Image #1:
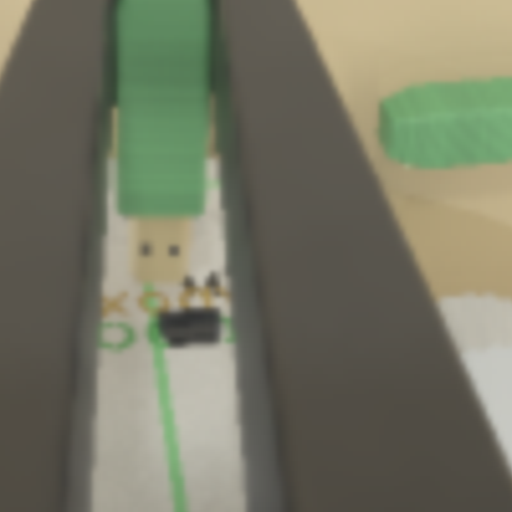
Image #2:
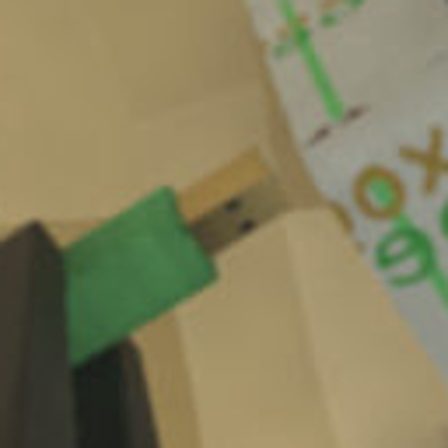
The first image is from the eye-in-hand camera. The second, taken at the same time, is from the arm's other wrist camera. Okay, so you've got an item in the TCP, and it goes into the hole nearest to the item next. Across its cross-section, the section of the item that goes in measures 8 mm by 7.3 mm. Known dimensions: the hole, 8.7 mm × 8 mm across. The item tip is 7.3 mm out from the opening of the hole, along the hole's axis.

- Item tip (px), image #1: (159, 268)
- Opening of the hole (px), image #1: (190, 326)
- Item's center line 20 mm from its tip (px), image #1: (161, 138)
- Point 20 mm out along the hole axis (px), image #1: (193, 201)
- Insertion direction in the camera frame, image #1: [0.00, 0.92, 0.40]
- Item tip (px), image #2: (275, 179)
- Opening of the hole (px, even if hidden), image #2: (314, 131)
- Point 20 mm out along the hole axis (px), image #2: (174, 219)
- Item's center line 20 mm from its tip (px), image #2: (141, 262)
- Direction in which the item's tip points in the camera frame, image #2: [0.82, -0.51, -0.26]
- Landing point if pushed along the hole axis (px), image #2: (326, 148)
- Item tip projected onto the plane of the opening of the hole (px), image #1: (158, 311)
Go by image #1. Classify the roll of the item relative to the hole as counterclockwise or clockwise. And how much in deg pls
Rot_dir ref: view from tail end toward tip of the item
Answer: Hard to tell from this view: probably between 29° clockwise and 1° counterclockwise. A closer look or another angle would help.
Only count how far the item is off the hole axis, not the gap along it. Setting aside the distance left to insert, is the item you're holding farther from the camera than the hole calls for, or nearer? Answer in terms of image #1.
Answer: Farther
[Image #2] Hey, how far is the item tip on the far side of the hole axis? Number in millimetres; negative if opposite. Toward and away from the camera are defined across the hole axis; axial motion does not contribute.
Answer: 5
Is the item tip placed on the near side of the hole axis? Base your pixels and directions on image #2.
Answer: No
